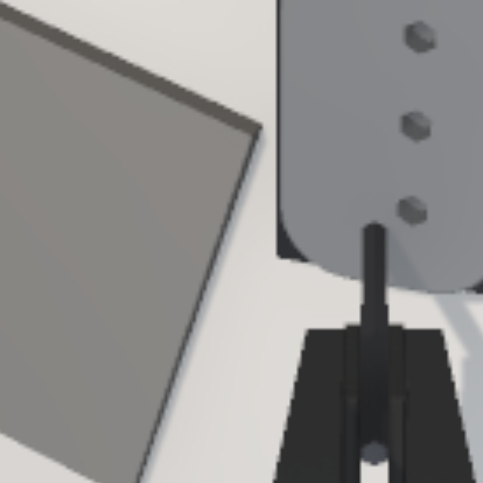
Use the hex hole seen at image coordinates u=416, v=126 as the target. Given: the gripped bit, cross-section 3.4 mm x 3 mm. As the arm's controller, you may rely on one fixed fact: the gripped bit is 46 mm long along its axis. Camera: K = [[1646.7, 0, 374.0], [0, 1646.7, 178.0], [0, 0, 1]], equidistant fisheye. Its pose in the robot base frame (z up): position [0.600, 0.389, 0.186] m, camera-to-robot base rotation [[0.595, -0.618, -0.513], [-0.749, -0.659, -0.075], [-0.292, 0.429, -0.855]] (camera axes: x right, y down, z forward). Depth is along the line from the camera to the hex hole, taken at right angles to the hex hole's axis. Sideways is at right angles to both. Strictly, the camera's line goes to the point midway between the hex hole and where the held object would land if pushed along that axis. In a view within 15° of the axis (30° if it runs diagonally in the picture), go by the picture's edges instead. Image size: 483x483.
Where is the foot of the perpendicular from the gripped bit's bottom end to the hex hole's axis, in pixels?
(412, 131)

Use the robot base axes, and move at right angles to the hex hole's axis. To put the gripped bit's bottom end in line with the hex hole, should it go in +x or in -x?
+x

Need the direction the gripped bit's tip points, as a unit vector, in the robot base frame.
[-0.18, 0.23, -0.96]

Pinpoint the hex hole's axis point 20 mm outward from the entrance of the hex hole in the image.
(366, 199)

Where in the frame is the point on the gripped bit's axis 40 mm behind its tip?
(374, 419)

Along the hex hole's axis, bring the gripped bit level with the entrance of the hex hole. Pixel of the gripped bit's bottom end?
(378, 226)

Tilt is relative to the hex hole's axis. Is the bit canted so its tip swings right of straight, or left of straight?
Left

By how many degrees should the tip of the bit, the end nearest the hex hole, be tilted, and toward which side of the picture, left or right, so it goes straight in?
15° to the right

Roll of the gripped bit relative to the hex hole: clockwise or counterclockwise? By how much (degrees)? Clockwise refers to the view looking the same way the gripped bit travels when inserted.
Unclear from this view: somewhere between 18 degrees clockwise and 15 degrees counterclockwise. A closer look or another angle would help.

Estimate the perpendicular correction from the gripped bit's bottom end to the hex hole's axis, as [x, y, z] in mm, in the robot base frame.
[14.3, 5.3, 0.0]

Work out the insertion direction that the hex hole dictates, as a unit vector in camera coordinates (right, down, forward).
[0.29, -0.43, 0.86]

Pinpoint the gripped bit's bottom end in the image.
(374, 232)

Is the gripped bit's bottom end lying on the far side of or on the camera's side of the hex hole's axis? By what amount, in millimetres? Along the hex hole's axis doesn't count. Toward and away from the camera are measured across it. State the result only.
Far side, 14.9 mm

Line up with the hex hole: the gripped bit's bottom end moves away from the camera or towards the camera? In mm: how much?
Towards, 14.9 mm

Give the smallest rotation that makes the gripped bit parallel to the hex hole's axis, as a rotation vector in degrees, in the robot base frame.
[-13, -10, 0]
